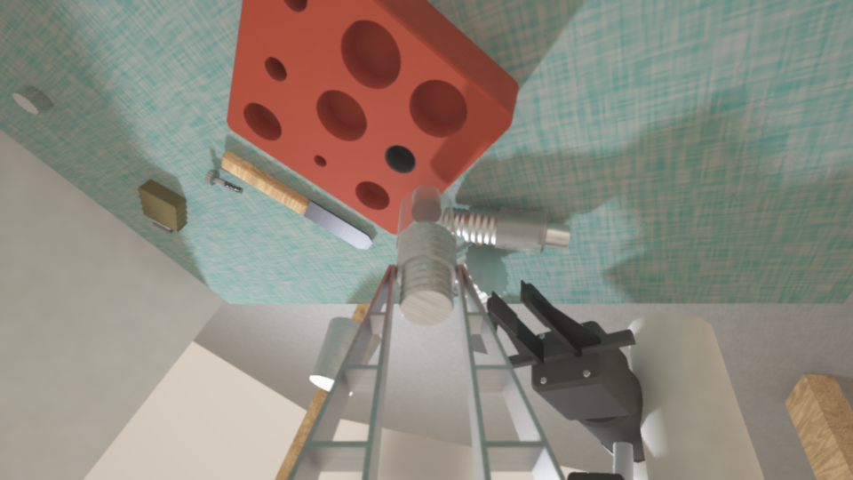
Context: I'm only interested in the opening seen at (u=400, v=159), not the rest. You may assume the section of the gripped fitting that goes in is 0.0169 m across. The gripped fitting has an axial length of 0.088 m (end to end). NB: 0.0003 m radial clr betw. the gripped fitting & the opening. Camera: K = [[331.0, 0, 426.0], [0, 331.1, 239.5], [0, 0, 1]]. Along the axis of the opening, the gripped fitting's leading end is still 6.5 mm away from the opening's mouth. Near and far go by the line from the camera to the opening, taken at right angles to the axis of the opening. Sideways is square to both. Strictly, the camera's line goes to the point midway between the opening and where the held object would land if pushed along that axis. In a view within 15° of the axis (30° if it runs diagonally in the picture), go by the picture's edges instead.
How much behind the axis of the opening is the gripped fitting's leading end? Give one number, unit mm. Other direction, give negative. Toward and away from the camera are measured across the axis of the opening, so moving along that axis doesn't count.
+10
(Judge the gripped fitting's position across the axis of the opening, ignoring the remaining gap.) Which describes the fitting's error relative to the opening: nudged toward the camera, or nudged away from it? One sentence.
It's nudged away from the camera.
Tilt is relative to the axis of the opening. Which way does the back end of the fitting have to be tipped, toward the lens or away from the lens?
Away from the lens
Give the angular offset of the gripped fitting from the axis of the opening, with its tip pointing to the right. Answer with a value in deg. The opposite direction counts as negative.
-10
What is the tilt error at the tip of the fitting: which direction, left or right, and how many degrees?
Left, 10°
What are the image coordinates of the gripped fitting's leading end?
x=426, y=196
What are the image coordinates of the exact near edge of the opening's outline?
x=405, y=148
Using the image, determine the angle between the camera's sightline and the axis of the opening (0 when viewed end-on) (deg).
40
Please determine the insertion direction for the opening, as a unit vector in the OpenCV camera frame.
[0.27, -0.72, 0.64]
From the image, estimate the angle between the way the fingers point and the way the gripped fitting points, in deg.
0
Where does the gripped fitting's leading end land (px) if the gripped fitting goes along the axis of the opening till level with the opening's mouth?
x=429, y=189
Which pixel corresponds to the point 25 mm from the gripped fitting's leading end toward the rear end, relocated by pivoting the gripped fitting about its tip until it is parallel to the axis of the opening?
x=414, y=224
